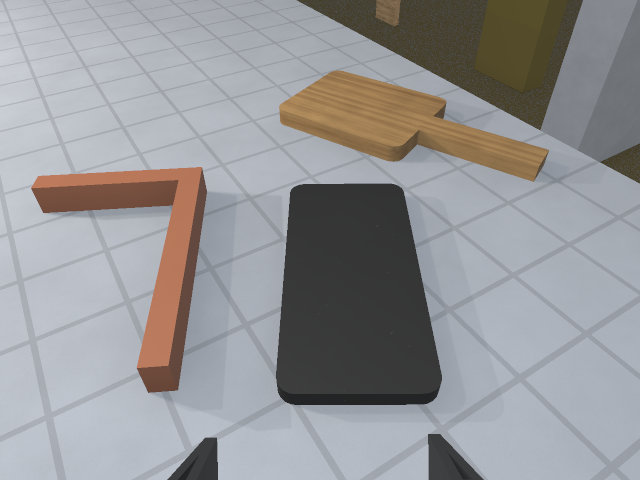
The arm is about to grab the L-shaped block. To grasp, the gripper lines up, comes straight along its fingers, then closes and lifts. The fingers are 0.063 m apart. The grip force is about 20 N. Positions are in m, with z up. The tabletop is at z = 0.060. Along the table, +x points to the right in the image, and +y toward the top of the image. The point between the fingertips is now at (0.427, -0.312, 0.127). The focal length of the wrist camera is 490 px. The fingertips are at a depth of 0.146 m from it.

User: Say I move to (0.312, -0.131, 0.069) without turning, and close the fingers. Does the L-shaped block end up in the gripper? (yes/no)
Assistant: no

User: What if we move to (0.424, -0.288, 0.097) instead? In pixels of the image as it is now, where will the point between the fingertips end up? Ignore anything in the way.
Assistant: (313, 431)

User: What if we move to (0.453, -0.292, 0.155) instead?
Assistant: (410, 349)

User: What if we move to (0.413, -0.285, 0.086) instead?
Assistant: (287, 438)

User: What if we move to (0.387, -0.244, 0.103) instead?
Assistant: (231, 327)

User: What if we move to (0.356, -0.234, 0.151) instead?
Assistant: (137, 232)

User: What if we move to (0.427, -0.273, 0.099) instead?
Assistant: (323, 392)
